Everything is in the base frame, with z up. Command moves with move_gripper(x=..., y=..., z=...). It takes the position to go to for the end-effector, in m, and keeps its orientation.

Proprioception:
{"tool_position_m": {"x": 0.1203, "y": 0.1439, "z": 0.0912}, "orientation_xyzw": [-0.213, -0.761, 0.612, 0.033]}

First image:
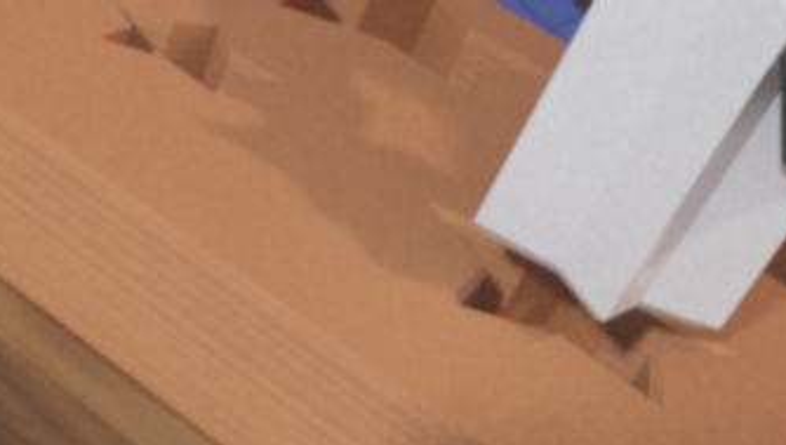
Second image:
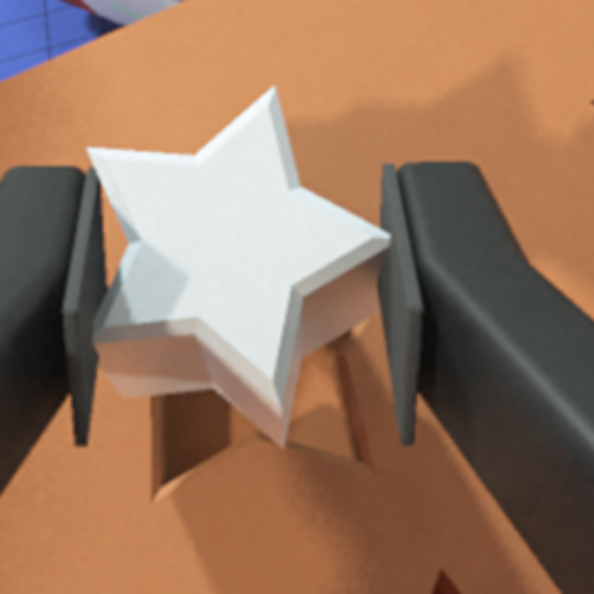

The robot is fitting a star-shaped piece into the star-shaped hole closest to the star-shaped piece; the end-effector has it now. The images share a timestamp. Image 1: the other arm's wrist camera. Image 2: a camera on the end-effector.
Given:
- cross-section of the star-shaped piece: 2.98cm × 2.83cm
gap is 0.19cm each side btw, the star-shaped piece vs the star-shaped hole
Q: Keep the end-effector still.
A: move_gripper(x=0.1203, y=0.1439, z=0.0912)
